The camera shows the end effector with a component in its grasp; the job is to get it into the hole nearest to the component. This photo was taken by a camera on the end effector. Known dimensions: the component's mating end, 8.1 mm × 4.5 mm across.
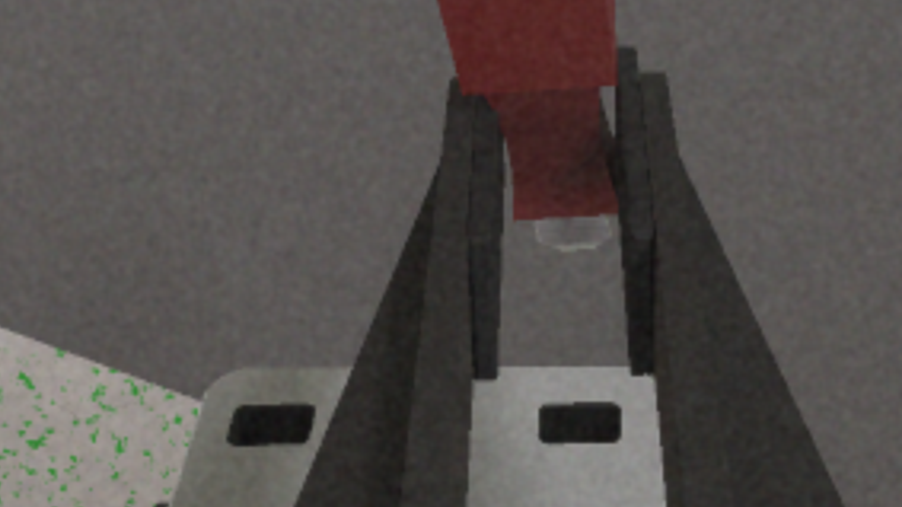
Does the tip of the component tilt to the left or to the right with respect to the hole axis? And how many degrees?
5° right

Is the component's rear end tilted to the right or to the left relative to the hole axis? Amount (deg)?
5° left

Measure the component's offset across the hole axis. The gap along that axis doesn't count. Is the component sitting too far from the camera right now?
No

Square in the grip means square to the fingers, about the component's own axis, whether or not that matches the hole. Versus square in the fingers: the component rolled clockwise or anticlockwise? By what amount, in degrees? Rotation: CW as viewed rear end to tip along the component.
1° clockwise

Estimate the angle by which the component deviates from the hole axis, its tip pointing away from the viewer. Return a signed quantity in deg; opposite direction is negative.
23

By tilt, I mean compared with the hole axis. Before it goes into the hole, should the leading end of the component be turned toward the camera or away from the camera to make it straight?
toward
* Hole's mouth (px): [580, 422]
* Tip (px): [578, 241]
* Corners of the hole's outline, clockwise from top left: [542, 405], [618, 404], [618, 441], [540, 441]
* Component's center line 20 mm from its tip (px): [560, 148]
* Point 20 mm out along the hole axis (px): [578, 289]
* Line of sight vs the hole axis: 45°
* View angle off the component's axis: 28°
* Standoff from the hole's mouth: 28 mm
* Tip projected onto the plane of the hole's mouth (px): [580, 434]
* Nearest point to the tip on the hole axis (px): [577, 230]
